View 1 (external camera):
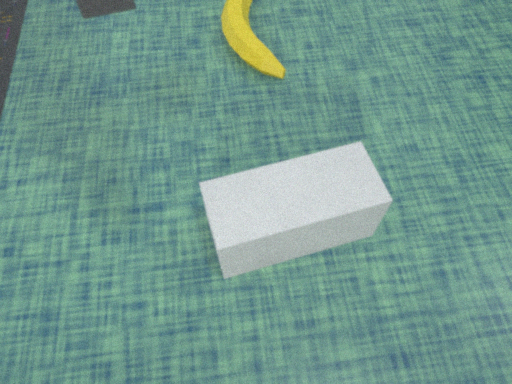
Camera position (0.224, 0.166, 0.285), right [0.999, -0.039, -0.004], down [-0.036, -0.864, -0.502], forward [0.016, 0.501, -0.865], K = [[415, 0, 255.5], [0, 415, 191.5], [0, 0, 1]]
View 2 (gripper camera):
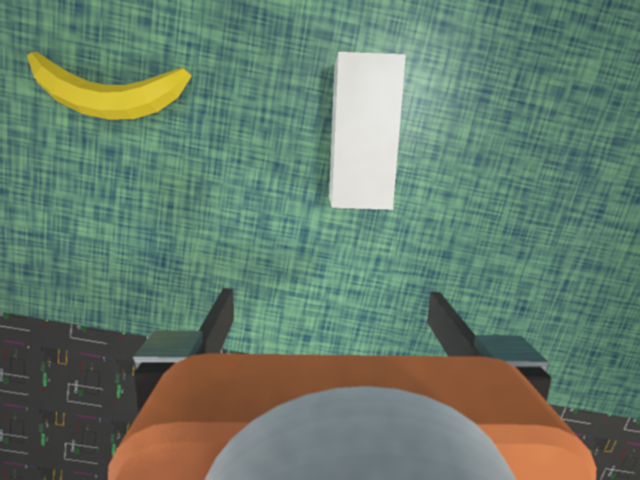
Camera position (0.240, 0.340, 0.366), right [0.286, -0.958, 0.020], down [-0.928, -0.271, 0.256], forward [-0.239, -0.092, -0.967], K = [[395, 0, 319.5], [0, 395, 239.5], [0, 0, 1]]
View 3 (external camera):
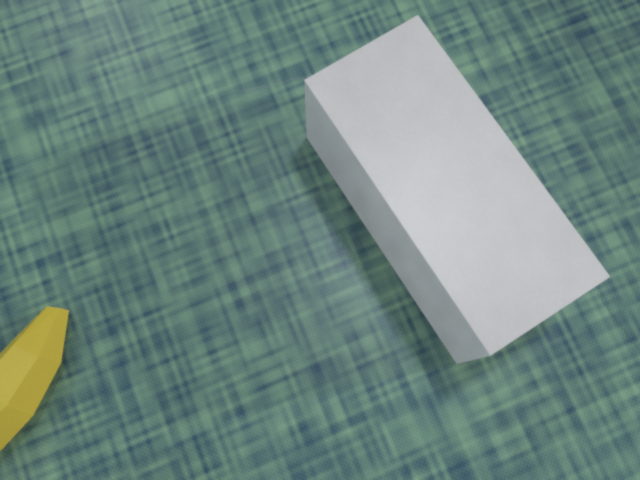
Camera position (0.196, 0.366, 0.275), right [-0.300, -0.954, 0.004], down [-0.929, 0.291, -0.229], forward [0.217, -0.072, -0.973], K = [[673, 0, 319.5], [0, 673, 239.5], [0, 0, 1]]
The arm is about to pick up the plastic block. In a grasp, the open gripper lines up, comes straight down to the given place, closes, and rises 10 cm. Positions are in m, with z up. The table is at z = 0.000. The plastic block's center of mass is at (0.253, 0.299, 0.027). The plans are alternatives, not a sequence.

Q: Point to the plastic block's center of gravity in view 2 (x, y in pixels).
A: (362, 134)

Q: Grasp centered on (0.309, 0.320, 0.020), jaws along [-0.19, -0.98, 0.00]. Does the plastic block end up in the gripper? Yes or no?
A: No

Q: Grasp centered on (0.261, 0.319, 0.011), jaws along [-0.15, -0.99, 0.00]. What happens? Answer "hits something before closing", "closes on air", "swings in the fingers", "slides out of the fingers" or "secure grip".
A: hits something before closing

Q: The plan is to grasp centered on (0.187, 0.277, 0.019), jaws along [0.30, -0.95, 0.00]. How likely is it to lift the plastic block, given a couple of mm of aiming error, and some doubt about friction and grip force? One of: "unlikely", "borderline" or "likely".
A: unlikely

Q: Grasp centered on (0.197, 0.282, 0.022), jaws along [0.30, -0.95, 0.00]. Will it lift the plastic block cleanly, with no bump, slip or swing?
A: Yes.

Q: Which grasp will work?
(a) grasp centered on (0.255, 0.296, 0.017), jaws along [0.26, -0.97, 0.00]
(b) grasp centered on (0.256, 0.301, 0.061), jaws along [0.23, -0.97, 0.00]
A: (a)

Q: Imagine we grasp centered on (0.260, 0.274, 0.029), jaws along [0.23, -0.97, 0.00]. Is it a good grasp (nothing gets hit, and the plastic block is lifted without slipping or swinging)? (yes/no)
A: no
